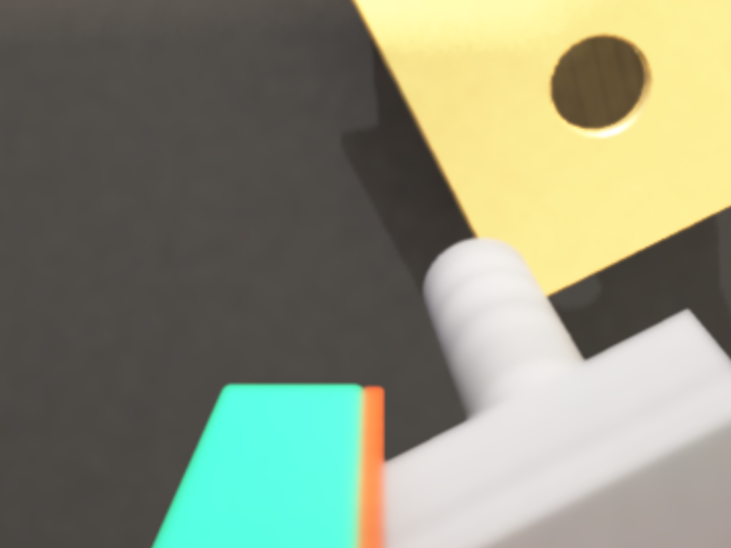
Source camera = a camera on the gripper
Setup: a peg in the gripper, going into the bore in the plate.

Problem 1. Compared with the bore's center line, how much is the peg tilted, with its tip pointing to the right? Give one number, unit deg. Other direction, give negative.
-4
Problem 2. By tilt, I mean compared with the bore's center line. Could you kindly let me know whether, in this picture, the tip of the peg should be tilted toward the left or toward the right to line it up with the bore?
The tip should be tilted toward the right.
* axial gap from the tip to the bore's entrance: 24 mm
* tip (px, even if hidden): (475, 283)
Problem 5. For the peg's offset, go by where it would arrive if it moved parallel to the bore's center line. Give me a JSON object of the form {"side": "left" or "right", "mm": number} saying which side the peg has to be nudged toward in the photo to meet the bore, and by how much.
{"side": "right", "mm": 18}
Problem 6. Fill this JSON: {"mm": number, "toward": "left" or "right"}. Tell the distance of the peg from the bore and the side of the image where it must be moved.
{"mm": 18, "toward": "right"}
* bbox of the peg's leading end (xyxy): [428, 241, 521, 324]
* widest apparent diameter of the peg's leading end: 96 px
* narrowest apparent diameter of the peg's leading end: 80 px
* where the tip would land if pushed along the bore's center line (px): (435, 184)
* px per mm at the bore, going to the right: 9.0
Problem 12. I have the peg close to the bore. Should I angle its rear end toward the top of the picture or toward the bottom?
Top
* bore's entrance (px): (600, 86)
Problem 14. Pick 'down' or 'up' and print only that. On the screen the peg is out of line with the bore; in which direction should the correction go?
up
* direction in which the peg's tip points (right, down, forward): [-0.16, -0.33, 0.93]
